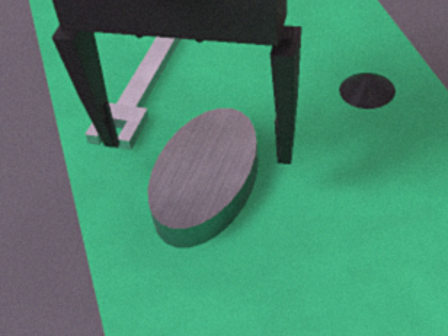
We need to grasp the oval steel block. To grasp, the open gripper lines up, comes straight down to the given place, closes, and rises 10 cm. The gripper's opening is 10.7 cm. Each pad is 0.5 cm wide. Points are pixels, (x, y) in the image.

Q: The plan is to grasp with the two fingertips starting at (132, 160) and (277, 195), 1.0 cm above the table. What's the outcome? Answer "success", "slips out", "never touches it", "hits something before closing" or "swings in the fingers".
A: success
